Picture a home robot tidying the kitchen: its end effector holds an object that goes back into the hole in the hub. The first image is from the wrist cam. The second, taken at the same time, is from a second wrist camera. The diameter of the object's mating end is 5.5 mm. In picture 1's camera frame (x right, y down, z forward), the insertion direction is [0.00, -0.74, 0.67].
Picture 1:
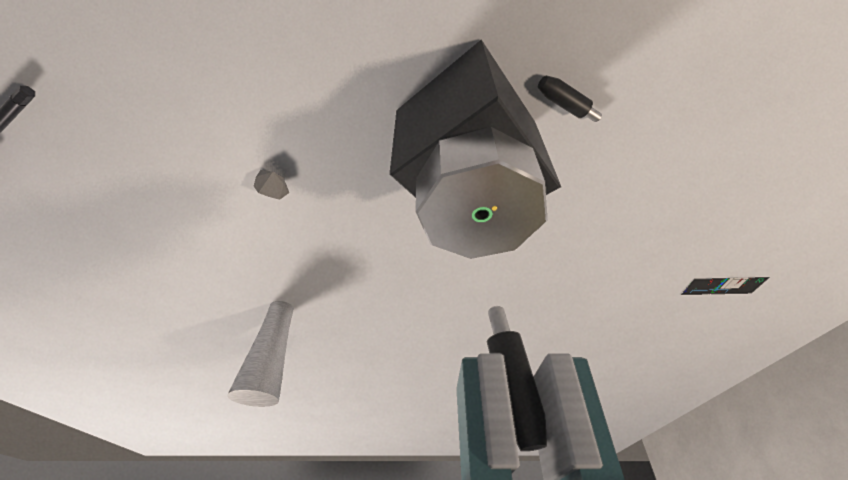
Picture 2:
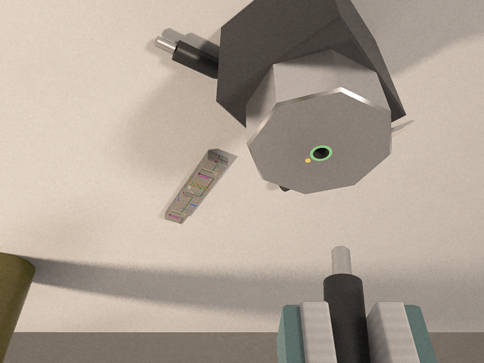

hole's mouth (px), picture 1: (482, 214)
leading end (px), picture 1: (495, 308)
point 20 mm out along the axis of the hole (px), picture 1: (487, 251)
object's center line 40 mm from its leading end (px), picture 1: (531, 441)
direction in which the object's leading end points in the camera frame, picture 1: [-0.11, -0.75, 0.65]
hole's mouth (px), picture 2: (321, 153)
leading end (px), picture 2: (340, 249)
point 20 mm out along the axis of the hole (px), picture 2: (328, 195)
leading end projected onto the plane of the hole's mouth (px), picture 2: (321, 148)
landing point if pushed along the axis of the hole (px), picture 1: (481, 219)

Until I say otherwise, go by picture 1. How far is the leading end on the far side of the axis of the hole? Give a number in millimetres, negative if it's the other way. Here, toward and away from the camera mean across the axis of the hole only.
+2.6

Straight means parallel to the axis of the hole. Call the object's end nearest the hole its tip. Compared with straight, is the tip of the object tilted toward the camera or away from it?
The tip is tilted 2° toward the camera.

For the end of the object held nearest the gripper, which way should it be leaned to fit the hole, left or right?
left
